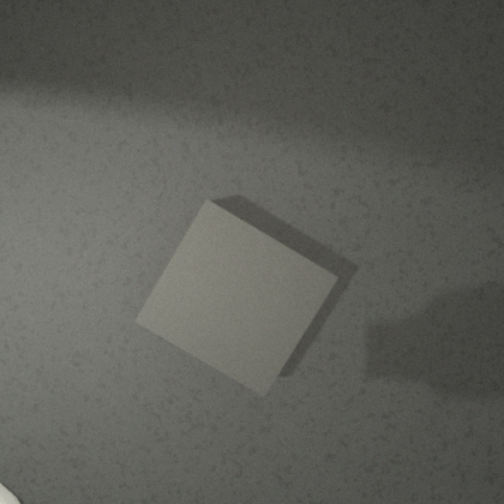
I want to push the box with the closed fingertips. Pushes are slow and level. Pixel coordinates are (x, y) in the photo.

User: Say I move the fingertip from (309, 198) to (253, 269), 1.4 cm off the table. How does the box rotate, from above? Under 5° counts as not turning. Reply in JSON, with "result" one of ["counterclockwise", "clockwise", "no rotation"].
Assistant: {"result": "no rotation"}
